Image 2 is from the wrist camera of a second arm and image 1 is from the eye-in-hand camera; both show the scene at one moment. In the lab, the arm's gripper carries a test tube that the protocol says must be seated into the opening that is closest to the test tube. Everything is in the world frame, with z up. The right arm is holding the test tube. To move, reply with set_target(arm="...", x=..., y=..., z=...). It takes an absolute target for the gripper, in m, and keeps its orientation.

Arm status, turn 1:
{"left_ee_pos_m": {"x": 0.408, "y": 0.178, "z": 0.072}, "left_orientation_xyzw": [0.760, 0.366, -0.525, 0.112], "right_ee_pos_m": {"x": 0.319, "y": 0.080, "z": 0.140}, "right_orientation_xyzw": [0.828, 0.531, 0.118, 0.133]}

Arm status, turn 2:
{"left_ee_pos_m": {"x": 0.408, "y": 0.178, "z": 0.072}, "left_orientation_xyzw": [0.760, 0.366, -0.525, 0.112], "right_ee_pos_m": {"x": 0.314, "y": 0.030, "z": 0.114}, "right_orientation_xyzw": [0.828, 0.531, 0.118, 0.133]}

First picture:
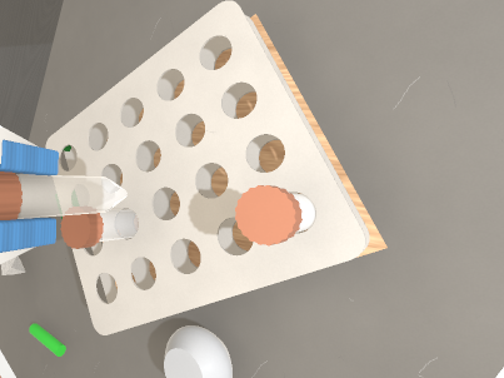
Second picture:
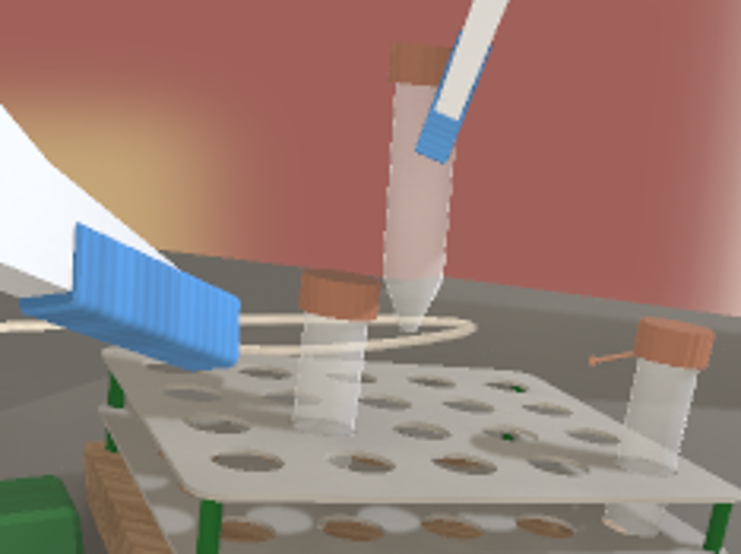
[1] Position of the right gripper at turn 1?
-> {"x": 0.319, "y": 0.080, "z": 0.140}

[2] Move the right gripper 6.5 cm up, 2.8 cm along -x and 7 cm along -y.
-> set_target(arm="right", x=0.286, y=-0.040, z=0.179)
